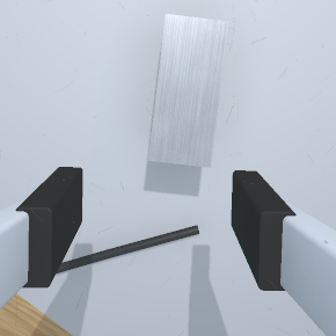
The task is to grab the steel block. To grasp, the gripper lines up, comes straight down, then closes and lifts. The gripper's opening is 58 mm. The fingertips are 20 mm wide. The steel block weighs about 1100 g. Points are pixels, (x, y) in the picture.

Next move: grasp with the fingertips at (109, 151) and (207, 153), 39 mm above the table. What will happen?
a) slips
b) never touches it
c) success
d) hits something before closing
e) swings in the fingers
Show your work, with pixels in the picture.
Way in: a finger hits the steel block at (214, 137).
Answer: d
